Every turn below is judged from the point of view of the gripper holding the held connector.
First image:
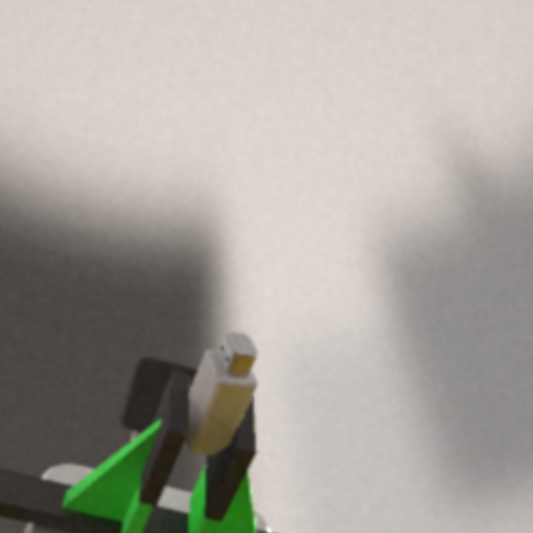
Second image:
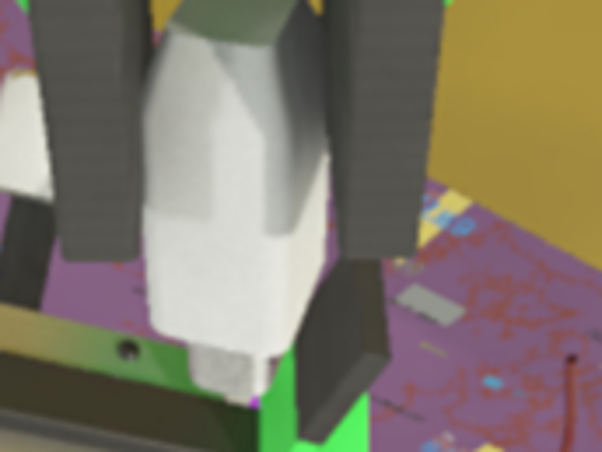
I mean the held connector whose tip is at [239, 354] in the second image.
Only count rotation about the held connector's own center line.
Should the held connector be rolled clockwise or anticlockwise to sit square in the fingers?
Anticlockwise
